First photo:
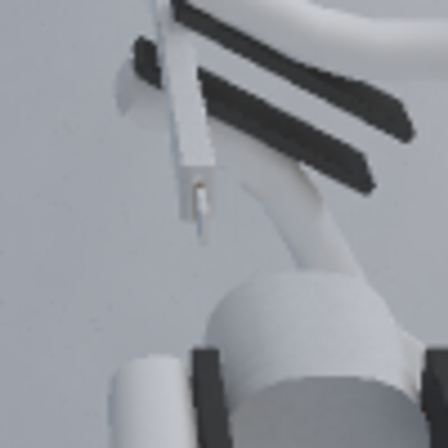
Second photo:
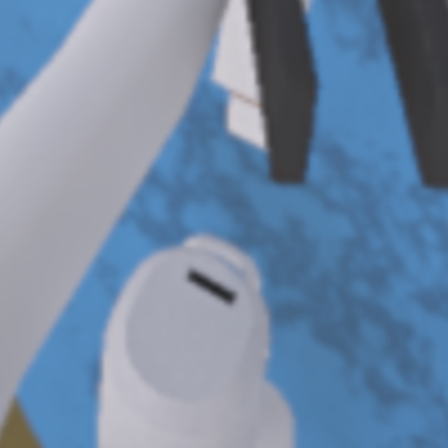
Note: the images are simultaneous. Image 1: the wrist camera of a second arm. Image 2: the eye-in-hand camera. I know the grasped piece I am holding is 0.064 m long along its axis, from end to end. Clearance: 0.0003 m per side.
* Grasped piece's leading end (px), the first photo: (204, 229)
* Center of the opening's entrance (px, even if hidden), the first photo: (249, 329)
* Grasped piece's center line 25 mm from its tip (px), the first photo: (184, 111)
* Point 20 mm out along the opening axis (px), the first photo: (227, 210)
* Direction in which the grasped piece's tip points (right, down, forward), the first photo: [0.02, 0.37, -0.93]
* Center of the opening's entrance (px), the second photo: (211, 286)
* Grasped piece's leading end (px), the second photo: (250, 137)
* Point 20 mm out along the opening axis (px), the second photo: (227, 140)
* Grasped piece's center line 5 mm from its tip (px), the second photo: (255, 98)
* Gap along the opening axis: 18.5 mm
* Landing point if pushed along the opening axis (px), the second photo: (235, 271)
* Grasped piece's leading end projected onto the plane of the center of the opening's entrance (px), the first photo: (221, 341)
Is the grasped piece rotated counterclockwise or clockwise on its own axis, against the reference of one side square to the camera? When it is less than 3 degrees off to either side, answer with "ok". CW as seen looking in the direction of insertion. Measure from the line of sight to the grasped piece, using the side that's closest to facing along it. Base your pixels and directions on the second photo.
Clockwise
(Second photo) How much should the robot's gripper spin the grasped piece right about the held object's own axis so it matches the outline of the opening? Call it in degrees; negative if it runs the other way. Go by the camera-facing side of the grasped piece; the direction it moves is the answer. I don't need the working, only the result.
1
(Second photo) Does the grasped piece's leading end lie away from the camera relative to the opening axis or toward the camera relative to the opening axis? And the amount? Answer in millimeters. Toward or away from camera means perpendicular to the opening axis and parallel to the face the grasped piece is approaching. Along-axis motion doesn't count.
2.0 mm away
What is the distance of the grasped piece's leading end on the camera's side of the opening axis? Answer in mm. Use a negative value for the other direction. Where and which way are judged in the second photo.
-2.0
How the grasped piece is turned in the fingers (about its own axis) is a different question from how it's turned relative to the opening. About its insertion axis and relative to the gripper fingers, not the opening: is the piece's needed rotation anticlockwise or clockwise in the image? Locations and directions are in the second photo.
anticlockwise
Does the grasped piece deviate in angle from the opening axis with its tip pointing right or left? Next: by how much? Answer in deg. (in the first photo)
0 degrees
